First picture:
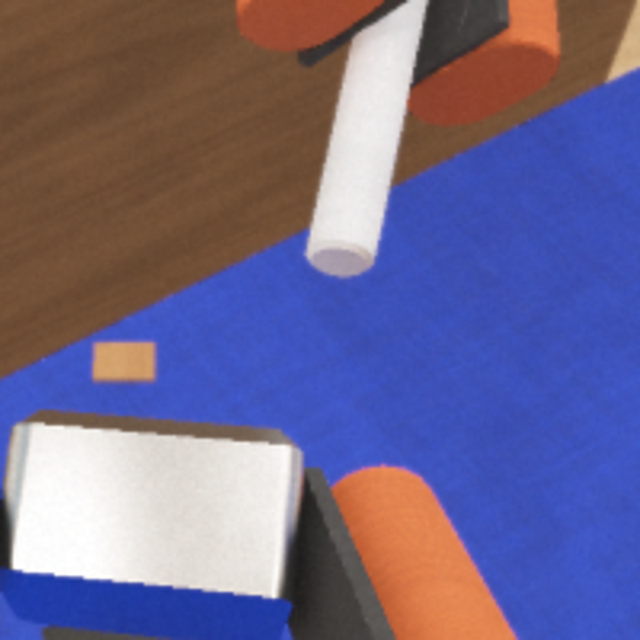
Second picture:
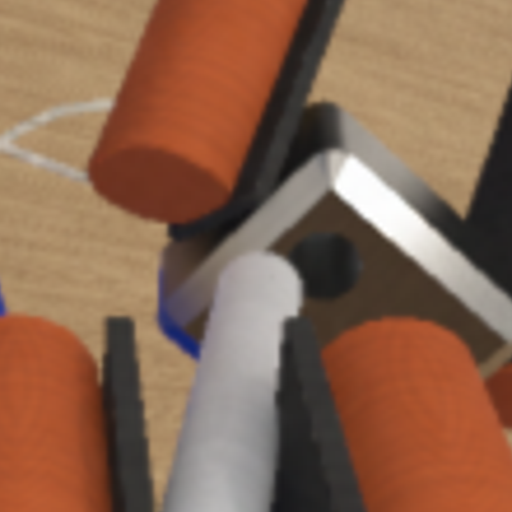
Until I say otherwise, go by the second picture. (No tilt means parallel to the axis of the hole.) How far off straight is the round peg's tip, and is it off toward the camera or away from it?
4°, away from the camera
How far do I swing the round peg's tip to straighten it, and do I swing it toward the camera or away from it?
4°, toward the camera
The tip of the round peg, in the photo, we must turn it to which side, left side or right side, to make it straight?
left
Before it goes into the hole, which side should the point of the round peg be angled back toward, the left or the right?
It should be angled back toward the left.
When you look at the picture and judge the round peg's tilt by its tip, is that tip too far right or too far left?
The tip is too far right.
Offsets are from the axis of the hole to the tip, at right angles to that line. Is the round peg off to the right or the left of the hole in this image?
The left
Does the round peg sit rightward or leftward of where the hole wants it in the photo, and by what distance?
Leftward, 6 mm
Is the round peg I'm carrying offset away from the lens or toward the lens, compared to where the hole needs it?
It's offset toward the lens.
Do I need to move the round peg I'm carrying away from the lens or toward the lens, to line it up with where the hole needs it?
I need to move it away from the lens.
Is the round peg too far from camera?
No
